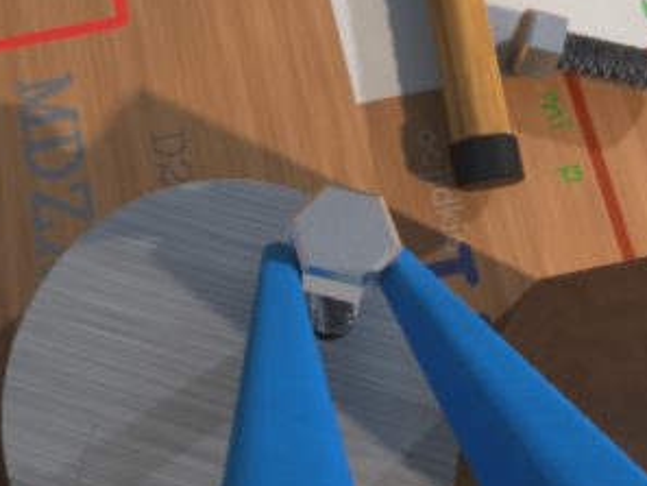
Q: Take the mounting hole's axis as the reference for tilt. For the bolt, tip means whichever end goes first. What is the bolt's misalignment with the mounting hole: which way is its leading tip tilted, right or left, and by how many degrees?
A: Right, 2 degrees

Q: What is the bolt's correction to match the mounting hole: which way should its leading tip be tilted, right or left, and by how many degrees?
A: Left, 2 degrees

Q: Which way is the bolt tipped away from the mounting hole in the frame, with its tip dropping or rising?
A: dropping
